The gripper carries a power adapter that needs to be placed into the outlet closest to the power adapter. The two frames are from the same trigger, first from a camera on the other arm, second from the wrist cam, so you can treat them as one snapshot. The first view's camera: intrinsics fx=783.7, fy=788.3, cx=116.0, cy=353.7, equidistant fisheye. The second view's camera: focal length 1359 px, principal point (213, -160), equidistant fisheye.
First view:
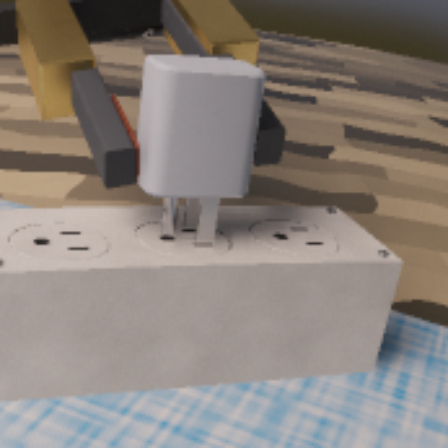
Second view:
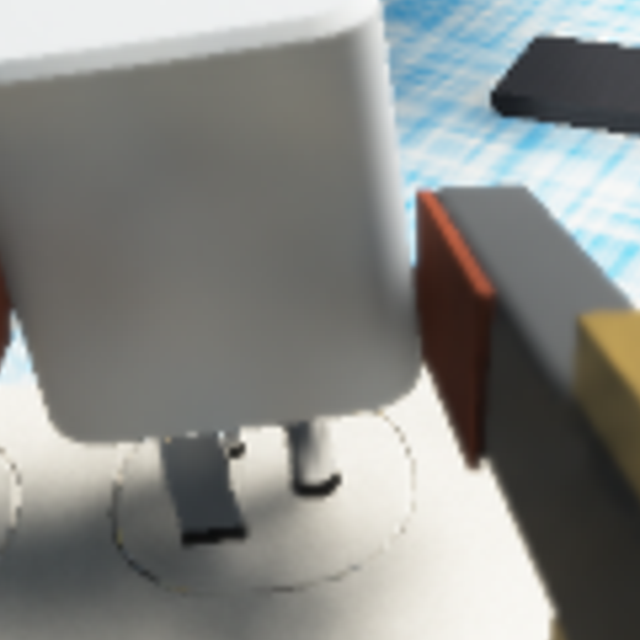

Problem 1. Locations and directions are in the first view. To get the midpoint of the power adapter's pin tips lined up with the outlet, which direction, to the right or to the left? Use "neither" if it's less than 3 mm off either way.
neither
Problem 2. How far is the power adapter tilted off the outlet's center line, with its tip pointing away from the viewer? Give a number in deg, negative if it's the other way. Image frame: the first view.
0
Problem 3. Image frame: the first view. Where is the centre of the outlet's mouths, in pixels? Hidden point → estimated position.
(183, 237)
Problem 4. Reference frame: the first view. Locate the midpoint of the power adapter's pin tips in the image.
(184, 233)
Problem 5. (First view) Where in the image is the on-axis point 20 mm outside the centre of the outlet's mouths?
(190, 183)
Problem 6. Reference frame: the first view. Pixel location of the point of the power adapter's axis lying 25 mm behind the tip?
(193, 164)
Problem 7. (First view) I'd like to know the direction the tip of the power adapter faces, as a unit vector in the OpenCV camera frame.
[-0.09, 0.85, 0.52]
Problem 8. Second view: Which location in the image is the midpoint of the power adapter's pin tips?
(259, 478)
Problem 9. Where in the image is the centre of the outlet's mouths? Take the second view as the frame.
(261, 488)
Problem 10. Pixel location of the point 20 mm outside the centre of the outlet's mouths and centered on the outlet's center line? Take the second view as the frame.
(233, 353)
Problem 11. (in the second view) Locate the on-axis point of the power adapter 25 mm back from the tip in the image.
(221, 303)
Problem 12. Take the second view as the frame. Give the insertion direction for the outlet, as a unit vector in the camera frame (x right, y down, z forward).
[0.16, 0.93, 0.32]
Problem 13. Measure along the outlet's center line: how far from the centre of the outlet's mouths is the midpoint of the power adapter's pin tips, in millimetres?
1.6 mm
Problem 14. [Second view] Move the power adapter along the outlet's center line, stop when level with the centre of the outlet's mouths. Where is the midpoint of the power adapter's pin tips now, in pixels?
(261, 488)
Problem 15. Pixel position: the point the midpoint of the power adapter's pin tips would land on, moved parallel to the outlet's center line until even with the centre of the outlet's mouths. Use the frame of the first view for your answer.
(183, 237)
